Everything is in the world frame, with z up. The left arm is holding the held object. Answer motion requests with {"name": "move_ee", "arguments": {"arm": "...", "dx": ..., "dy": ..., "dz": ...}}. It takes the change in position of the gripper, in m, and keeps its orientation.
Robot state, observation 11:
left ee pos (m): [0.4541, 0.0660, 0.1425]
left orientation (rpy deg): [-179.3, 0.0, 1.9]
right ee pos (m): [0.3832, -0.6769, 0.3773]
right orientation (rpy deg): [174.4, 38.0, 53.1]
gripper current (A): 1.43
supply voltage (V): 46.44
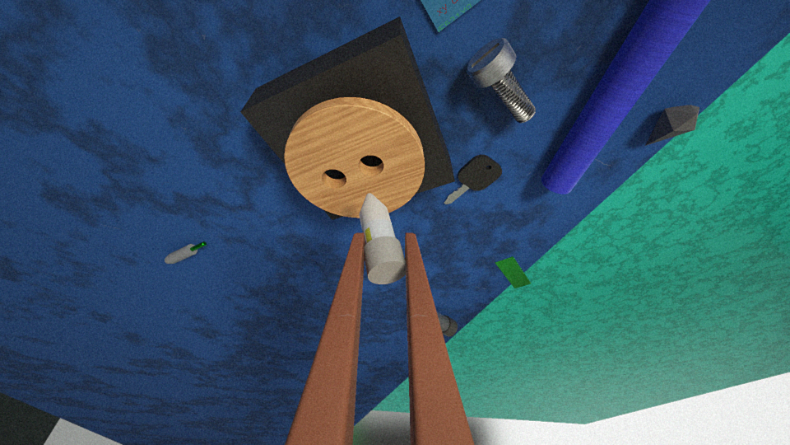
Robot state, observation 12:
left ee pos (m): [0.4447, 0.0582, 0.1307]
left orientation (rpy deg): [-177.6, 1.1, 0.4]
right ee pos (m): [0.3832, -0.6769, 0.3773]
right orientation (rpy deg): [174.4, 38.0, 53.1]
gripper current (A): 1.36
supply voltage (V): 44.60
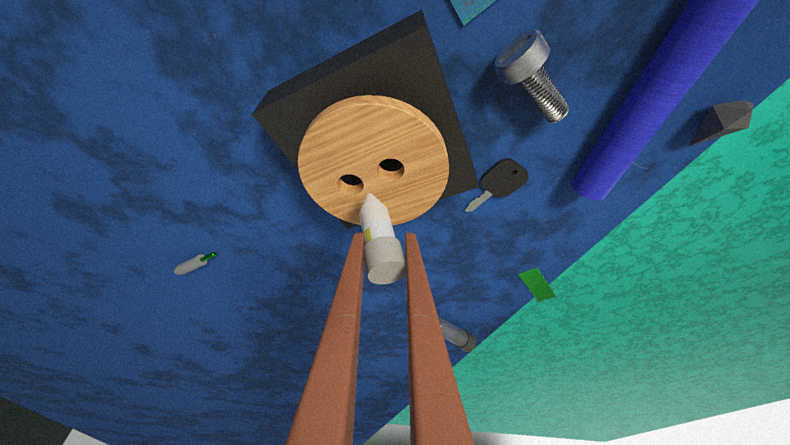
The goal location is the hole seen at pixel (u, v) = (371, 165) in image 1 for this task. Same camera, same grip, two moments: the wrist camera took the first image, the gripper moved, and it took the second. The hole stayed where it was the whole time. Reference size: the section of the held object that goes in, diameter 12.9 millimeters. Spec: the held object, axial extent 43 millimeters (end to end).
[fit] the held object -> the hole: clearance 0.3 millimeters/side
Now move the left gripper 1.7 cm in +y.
{"name": "move_ee", "arguments": {"arm": "left", "dx": 0.0000, "dy": 0.0170, "dz": 0.0000}}
